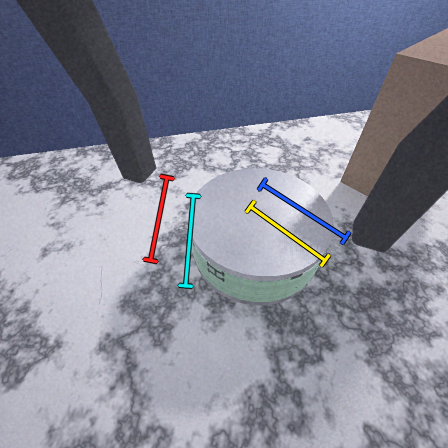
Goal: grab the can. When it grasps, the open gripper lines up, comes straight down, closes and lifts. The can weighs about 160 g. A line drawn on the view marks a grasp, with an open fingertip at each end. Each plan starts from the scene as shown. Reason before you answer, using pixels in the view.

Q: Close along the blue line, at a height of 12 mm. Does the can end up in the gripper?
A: Open fingertips: (262, 184) and (345, 237)
Way in: clear.
The fingers overlap it by 23 mm from their tips.
They meet a corner or a slope.
That's too steep for friction to hold.
Answer: No

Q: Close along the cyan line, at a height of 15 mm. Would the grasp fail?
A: Open fingertips: (193, 195) and (185, 285)
Way in: clear.
The fingers overlap it by 20 mm from their tips.
They only catch its edge, so the first finger pushes it aside.
Answer: Yes.
